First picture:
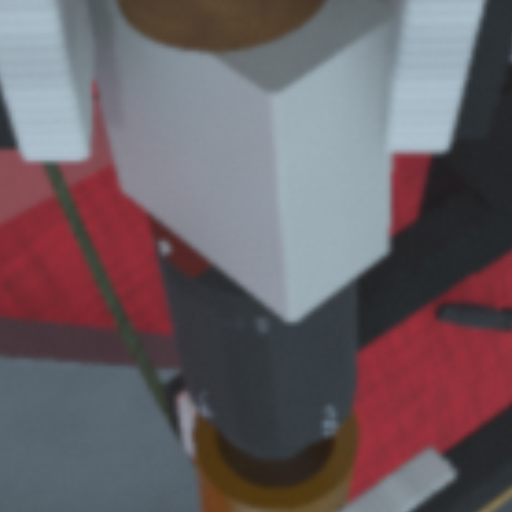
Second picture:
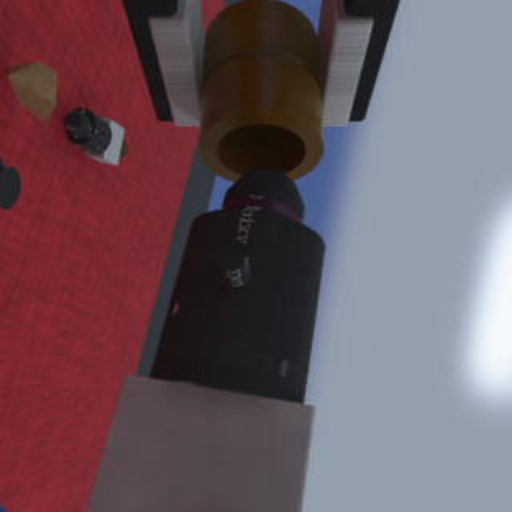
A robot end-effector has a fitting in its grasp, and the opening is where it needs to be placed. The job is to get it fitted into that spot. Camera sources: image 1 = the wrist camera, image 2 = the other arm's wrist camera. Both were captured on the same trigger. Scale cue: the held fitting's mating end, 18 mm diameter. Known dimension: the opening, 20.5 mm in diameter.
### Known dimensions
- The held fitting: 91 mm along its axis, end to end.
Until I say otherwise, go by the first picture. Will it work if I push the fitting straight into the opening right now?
No. Tilt the fitting's back end 4.6° to the right and 9.4° nearer to the camera, pivoting on its tip. Move the fitting 2.3 mm further from the camera. Then slide it straight in.
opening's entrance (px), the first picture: (275, 432)
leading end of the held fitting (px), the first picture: (274, 426)
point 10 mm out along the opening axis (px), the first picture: (276, 407)
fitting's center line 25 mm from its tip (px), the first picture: (263, 328)
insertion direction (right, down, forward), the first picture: [0.00, 0.38, 0.92]
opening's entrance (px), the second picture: (261, 153)
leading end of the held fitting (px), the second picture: (268, 186)
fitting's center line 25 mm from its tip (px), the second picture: (247, 288)
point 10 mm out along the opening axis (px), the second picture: (261, 191)
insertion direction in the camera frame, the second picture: [0.00, -0.92, 0.39]
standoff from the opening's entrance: 7.7 mm
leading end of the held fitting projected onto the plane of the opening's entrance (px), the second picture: (268, 157)
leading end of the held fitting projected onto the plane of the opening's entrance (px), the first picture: (273, 445)
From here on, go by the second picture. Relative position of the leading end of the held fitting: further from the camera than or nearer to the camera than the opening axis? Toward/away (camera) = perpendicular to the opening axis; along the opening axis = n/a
further
